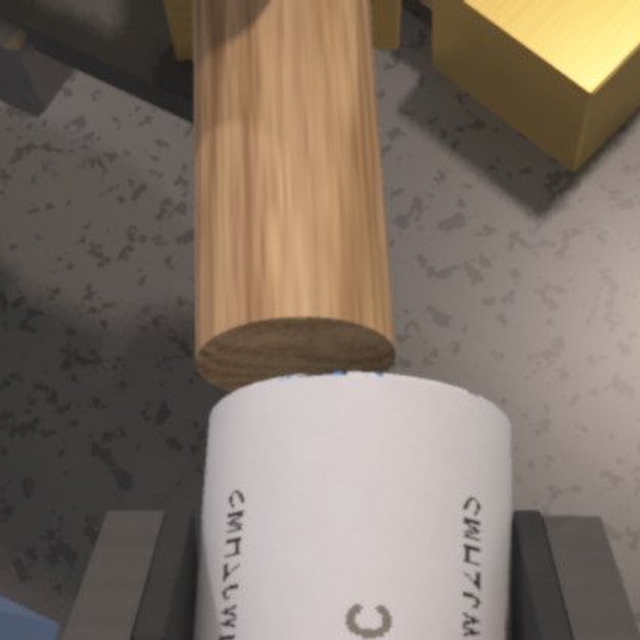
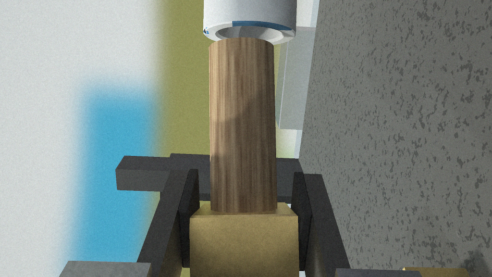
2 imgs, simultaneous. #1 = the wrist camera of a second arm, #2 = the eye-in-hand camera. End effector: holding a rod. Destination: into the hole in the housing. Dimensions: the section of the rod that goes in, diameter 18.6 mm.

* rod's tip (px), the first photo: (296, 361)
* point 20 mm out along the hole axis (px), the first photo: (367, 233)
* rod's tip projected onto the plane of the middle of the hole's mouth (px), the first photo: (293, 415)
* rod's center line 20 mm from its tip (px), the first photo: (288, 178)
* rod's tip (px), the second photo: (241, 48)
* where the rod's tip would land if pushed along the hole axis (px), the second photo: (241, 30)
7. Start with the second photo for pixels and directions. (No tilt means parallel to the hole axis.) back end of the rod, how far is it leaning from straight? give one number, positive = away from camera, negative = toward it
-5°
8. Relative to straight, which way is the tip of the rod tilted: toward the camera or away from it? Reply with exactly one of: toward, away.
away
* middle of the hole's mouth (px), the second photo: (249, 35)
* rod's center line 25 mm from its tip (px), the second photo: (242, 135)
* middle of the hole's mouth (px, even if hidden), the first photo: (360, 425)
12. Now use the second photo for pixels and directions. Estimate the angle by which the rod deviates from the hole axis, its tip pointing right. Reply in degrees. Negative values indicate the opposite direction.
-3
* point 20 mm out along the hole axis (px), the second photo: (247, 101)
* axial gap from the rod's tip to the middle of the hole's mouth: 5.2 mm
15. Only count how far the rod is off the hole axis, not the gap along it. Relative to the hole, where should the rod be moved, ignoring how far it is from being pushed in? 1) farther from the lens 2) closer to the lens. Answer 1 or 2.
1
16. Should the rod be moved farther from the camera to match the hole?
Yes
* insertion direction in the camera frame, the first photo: [-0.04, 0.95, -0.31]
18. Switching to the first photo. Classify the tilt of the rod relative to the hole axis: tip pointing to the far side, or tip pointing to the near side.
near side
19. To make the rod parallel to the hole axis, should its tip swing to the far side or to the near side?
far side
